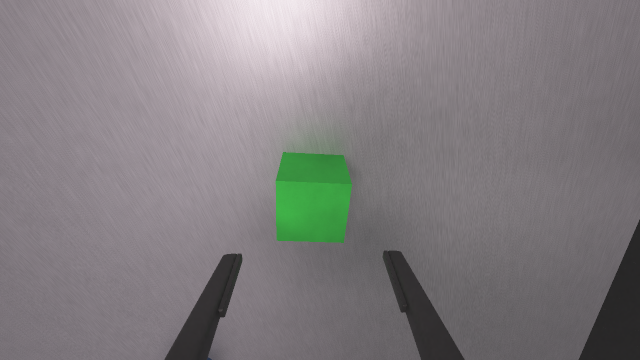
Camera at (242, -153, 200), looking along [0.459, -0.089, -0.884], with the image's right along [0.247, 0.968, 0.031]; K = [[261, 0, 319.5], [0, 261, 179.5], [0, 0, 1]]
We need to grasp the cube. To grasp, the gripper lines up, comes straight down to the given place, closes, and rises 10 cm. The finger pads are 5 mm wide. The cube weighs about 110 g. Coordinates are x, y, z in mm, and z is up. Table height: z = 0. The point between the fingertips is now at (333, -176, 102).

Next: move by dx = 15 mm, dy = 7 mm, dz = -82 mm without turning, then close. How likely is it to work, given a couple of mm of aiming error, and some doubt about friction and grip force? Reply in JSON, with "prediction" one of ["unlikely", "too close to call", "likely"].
{"prediction": "too close to call"}
